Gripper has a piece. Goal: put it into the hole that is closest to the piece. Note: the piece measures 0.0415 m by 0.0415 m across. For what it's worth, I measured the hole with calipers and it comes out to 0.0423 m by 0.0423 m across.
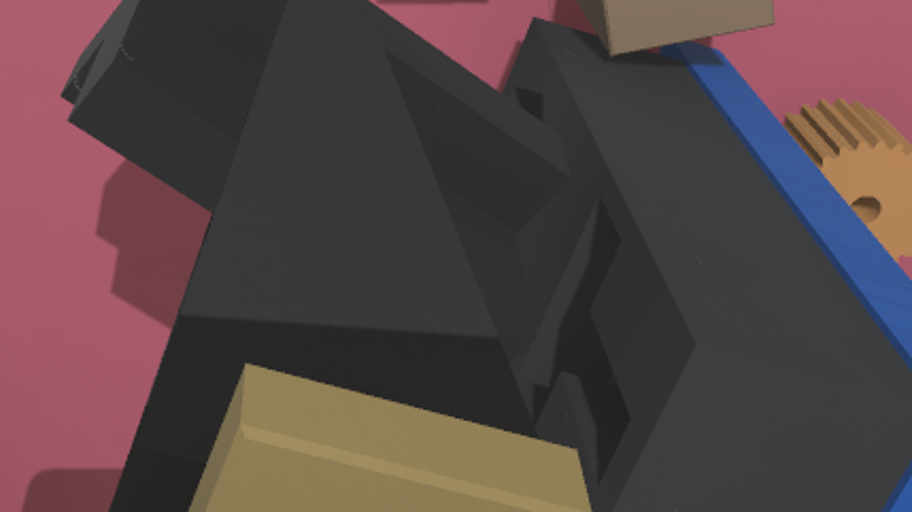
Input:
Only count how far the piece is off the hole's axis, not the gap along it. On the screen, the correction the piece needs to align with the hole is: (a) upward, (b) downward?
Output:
(b) downward
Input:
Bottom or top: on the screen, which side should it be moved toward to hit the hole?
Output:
bottom
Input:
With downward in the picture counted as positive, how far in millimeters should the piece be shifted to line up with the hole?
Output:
+10 mm
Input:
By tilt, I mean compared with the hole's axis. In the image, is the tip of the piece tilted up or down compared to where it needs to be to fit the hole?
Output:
down
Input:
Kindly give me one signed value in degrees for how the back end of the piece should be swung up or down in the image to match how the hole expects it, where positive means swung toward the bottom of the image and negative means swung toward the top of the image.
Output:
+16.1°
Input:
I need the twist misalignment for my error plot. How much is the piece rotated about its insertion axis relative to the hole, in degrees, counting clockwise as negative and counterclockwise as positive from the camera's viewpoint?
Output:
-4.8°
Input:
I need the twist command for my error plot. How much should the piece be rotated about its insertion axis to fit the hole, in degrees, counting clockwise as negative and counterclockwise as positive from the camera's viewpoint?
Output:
4.8°
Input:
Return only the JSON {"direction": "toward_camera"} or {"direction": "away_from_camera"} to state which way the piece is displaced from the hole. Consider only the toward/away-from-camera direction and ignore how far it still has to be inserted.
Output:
{"direction": "away_from_camera"}
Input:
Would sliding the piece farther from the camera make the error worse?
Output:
Yes
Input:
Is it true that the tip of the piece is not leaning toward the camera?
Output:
Yes
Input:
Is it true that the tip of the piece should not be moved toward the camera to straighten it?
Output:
No
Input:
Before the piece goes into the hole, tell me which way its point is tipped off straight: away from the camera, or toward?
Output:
Away
